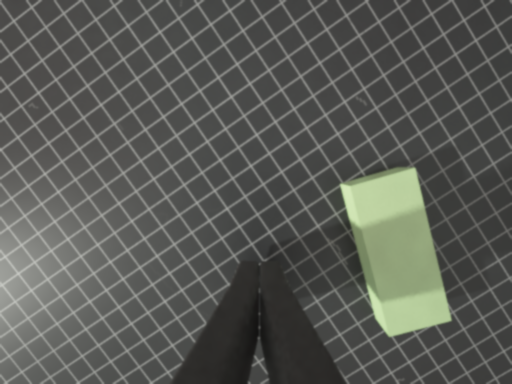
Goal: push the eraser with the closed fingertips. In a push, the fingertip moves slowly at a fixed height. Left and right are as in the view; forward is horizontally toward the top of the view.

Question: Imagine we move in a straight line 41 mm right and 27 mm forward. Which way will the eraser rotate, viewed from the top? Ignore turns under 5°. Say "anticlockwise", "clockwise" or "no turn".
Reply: clockwise
